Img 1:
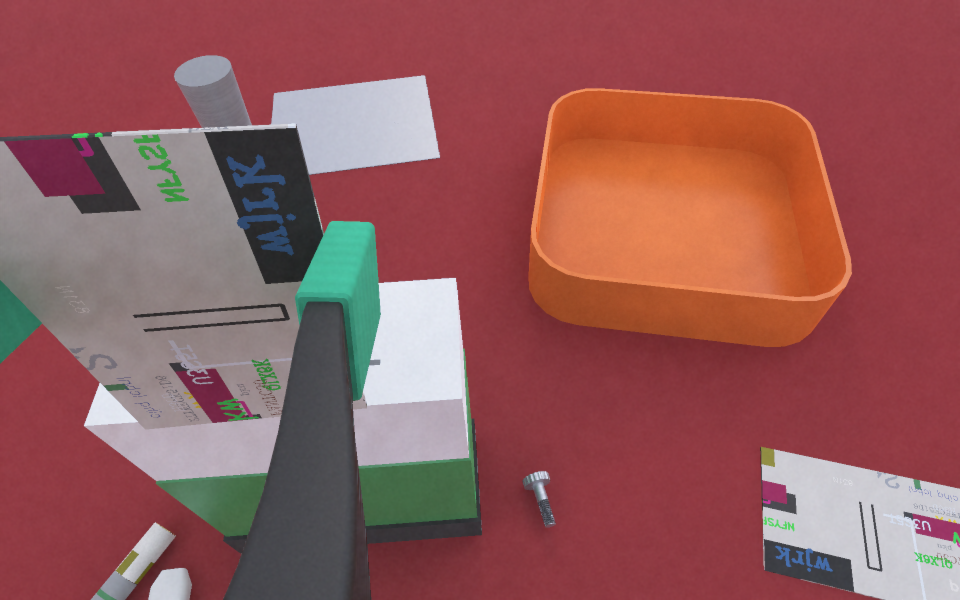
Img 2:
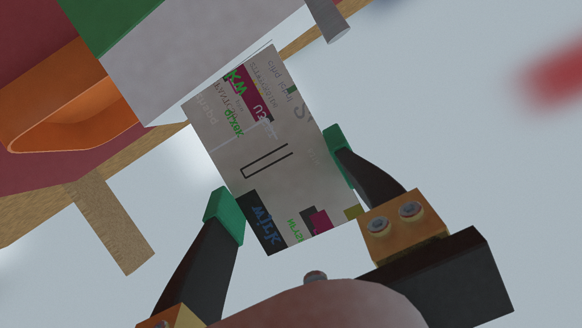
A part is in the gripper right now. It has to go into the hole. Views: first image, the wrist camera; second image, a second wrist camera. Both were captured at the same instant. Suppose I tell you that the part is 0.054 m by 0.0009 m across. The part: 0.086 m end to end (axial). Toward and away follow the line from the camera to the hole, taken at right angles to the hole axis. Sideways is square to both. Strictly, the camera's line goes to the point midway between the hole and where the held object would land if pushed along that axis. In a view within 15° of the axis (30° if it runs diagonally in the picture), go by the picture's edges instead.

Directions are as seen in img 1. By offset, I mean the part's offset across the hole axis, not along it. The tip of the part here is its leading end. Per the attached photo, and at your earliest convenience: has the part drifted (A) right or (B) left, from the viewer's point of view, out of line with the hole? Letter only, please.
B
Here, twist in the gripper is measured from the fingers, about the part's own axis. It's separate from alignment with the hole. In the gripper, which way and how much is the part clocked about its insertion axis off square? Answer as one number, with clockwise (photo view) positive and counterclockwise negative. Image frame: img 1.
-8°
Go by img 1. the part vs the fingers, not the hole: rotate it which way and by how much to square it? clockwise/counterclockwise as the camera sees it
clockwise, 8°
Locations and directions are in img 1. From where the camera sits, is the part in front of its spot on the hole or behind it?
in front
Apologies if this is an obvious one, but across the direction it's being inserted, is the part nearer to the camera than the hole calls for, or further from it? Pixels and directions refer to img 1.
nearer
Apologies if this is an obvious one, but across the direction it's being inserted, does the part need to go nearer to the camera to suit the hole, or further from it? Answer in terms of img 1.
further
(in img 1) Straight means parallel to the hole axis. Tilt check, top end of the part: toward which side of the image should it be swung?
Left
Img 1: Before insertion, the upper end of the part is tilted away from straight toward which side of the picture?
Right
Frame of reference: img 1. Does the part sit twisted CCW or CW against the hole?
It sits twisted 4° CCW.
